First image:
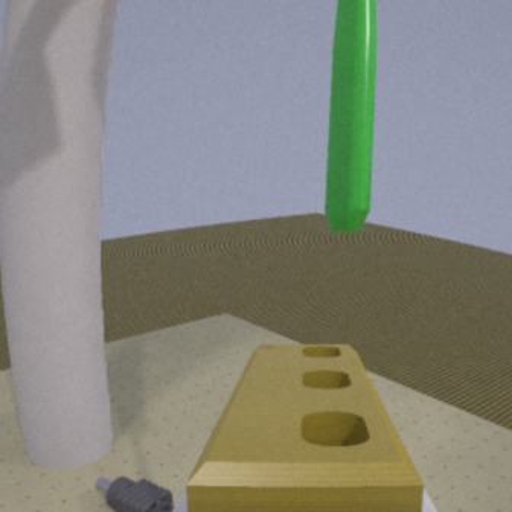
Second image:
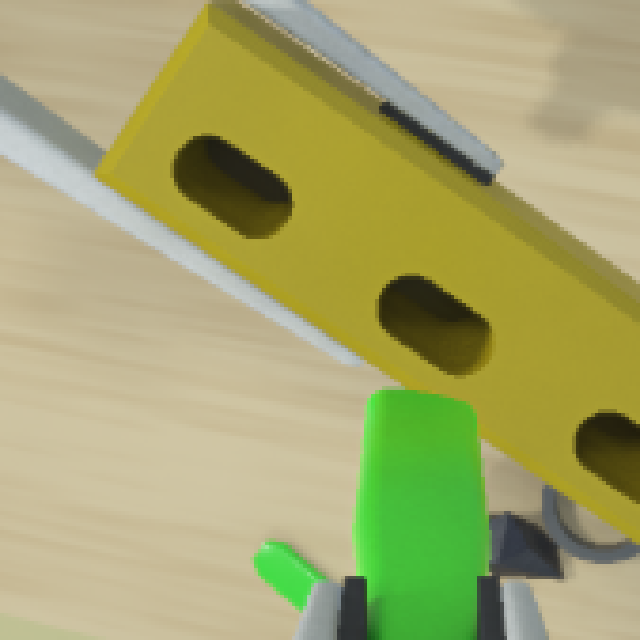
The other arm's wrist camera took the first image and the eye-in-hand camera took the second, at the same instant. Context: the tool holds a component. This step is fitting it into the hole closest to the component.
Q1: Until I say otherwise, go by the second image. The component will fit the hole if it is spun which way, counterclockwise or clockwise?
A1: clockwise

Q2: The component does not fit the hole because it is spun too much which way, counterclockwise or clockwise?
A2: counterclockwise

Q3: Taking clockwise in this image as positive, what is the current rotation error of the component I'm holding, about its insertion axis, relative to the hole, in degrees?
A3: -25°

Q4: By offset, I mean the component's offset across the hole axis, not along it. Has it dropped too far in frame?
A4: Yes

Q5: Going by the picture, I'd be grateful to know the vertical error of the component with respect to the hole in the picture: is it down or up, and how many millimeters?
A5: Down, 2.8 mm

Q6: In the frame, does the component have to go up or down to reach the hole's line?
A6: It has to go up in the frame.

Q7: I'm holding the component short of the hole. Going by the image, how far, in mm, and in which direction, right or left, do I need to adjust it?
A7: 2.3 mm, right

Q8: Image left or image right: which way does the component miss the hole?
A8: Image left

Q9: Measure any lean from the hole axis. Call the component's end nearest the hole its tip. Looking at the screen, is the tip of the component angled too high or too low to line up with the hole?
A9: Too high

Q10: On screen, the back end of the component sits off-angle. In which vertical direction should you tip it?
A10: Up

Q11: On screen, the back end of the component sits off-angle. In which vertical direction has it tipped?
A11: Down
